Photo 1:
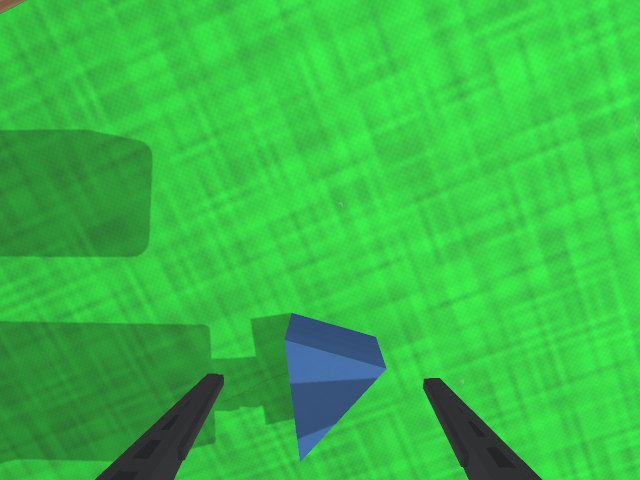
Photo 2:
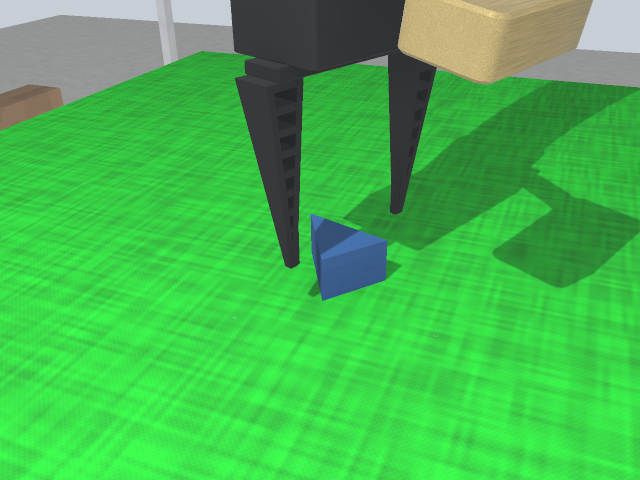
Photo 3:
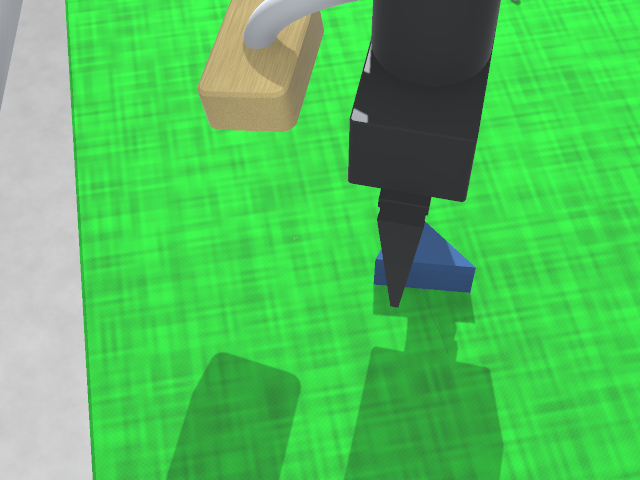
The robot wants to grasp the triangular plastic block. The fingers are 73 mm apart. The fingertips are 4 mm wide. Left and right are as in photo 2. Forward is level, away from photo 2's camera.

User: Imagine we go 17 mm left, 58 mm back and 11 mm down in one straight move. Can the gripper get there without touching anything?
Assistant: No
